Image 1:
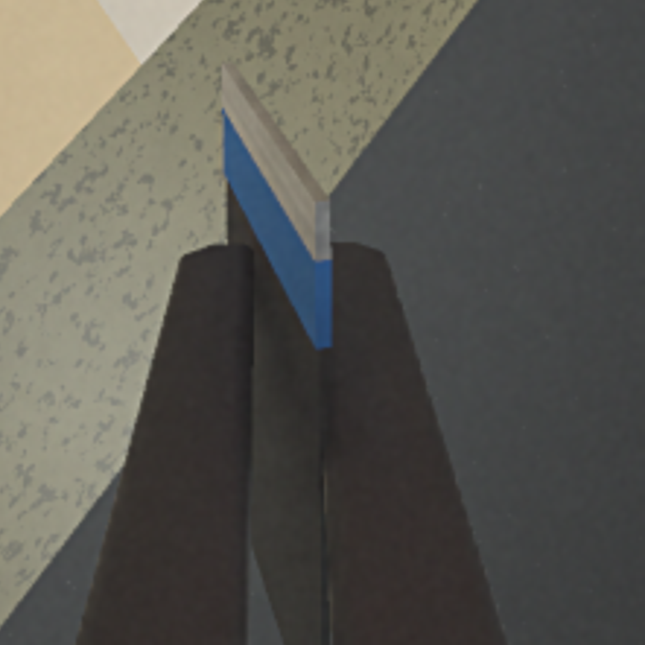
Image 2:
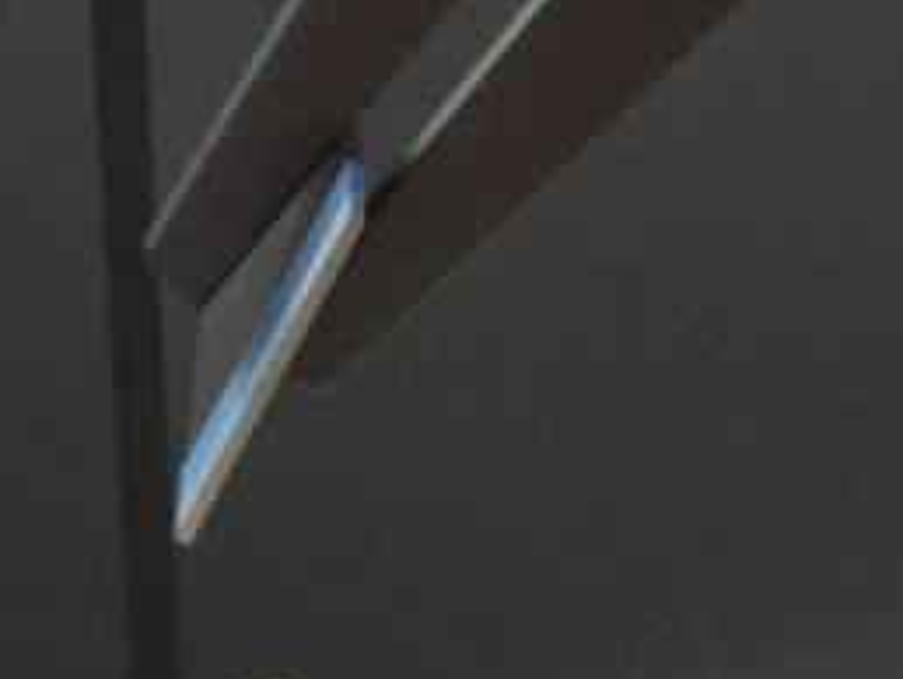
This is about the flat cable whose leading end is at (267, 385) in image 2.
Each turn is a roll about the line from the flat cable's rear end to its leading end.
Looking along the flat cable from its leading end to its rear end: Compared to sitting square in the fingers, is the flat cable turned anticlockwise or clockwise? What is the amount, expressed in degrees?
anticlockwise, 16 degrees
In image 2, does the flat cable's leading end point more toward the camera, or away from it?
toward
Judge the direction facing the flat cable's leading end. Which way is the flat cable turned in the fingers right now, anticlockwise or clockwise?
anticlockwise
